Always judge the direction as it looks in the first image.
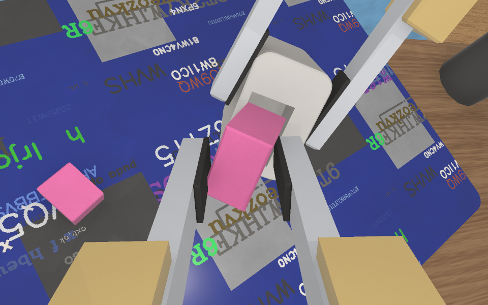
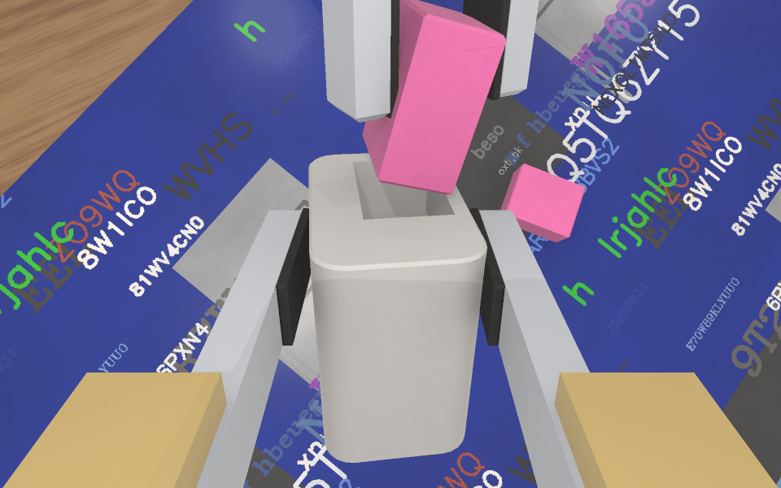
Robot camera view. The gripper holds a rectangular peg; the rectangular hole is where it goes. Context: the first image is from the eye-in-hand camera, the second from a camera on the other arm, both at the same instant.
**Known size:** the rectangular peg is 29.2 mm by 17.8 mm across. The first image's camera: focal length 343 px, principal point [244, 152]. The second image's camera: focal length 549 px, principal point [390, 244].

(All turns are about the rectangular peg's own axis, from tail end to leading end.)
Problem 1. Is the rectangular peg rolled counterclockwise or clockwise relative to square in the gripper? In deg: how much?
21° clockwise
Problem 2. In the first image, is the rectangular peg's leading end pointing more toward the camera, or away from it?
away
